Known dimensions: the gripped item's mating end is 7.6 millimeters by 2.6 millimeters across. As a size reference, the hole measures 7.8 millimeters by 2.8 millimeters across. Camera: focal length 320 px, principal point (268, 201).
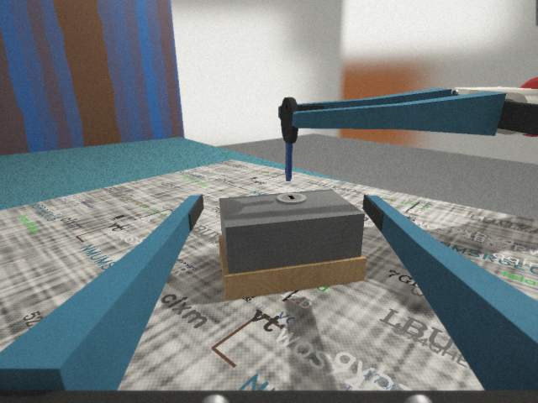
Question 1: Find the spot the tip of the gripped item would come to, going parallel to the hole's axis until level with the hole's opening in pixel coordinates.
(288, 197)
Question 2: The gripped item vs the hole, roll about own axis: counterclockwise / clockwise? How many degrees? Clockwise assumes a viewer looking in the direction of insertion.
Hard to tell from this view: somewhere between 26° clockwise and 14° counterclockwise. I'd look again from closer, or from another side.
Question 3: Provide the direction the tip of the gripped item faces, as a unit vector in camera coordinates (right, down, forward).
[0.01, 0.92, 0.38]
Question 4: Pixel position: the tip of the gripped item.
(288, 180)
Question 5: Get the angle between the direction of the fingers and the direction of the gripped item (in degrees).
90
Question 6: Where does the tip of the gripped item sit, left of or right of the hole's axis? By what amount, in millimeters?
2 mm left
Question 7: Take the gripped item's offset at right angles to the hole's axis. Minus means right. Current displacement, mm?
2 mm
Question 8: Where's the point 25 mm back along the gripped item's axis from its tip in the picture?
(288, 142)
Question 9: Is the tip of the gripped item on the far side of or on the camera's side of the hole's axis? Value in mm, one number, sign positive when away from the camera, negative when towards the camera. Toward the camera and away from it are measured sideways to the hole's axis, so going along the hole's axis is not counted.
-1
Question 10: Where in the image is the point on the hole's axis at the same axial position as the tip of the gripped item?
(291, 180)
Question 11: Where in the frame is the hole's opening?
(291, 197)
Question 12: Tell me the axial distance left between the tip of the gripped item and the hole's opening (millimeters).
12
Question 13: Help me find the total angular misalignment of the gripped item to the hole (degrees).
3
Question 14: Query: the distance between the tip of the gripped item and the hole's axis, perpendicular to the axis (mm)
2
